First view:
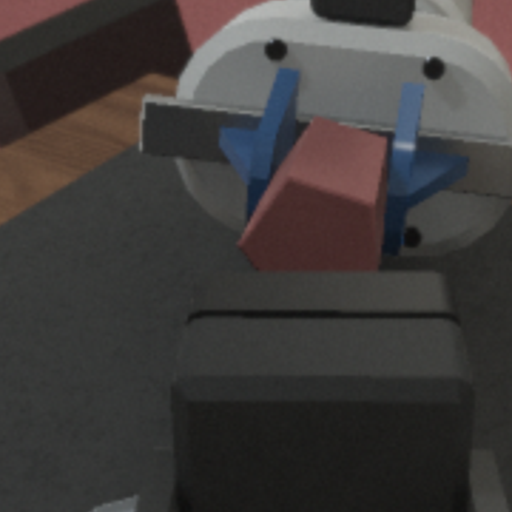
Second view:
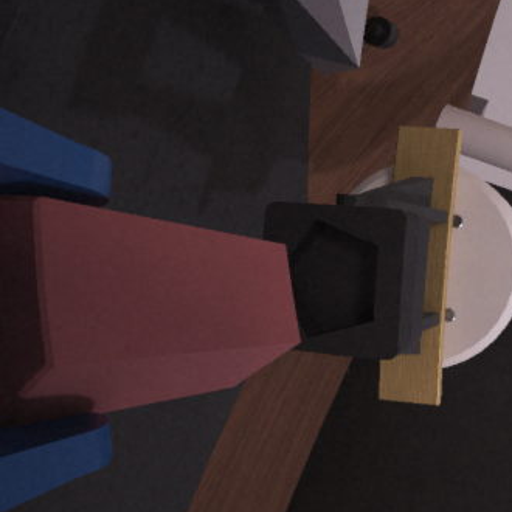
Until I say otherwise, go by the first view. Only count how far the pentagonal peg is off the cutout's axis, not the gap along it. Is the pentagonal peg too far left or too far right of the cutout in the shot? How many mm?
Left, 1.7 mm
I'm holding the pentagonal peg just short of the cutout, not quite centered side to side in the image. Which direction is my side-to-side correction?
Rightward.
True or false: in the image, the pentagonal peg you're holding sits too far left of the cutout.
True
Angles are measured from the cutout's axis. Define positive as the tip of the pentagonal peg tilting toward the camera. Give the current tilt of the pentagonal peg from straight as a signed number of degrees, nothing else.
6
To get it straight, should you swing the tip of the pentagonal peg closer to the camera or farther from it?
farther
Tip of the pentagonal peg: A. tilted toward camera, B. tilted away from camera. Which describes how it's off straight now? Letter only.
A
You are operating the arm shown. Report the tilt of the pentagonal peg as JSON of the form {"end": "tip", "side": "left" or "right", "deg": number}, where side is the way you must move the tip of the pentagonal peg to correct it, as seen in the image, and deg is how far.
{"end": "tip", "side": "right", "deg": 5}
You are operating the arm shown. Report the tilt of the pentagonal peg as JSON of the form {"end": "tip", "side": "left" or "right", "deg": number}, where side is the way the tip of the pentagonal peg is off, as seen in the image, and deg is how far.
{"end": "tip", "side": "left", "deg": 5}
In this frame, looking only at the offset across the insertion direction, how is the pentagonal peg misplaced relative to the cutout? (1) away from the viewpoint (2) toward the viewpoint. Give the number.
2
